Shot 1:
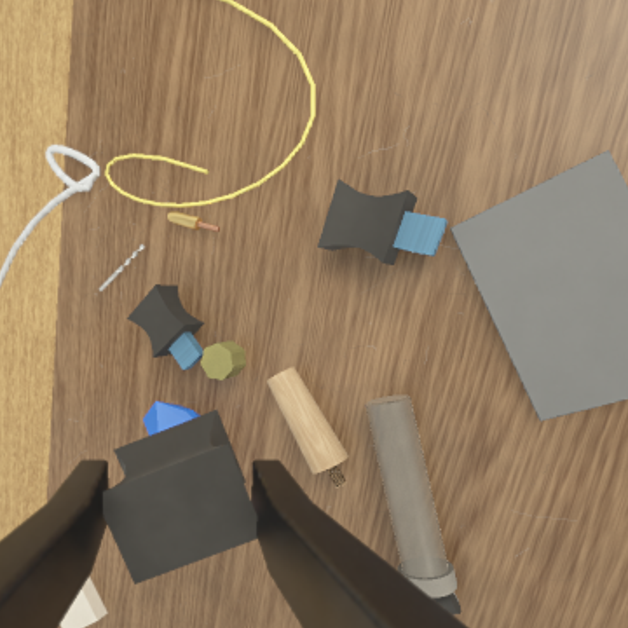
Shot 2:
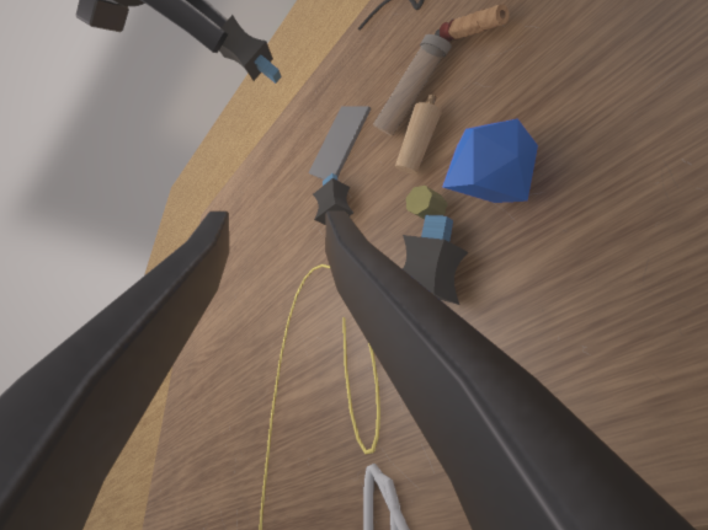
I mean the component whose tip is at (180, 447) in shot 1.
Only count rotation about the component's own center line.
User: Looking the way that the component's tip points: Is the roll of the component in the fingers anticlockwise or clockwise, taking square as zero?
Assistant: Anticlockwise

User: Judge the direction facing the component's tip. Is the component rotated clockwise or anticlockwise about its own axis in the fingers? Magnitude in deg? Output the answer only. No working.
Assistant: Clockwise, 22 degrees
